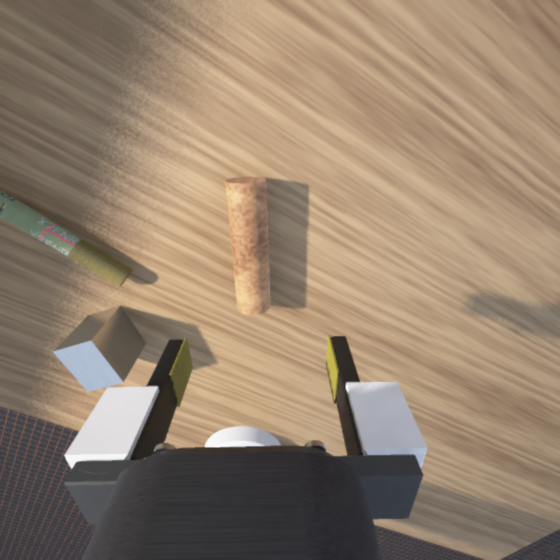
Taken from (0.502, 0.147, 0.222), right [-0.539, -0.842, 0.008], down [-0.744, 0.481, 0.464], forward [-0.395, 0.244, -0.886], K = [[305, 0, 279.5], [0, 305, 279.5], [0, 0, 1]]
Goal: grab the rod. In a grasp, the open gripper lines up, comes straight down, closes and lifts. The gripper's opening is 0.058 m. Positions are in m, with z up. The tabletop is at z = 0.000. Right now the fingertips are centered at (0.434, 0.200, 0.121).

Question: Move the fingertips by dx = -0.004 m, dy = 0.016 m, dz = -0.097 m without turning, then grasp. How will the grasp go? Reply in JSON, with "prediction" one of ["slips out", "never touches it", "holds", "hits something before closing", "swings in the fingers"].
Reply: {"prediction": "slips out"}

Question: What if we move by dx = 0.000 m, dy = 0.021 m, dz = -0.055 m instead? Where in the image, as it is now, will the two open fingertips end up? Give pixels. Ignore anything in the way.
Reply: (186, 305) and (282, 303)

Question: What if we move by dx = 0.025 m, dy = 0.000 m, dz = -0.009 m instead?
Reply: (157, 300) and (295, 297)

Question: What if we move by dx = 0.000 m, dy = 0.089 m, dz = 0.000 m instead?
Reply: (51, 428) and (168, 426)

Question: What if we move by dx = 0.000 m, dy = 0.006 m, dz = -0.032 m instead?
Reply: (196, 315) and (307, 313)

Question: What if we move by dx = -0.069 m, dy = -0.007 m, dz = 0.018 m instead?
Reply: (291, 471) and (418, 469)

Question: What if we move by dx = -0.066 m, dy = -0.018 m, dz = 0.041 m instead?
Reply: (313, 521) and (468, 518)

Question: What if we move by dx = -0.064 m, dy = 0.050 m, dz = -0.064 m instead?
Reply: (217, 378) and (296, 376)

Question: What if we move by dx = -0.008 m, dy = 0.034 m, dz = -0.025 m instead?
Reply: (162, 358) and (270, 355)
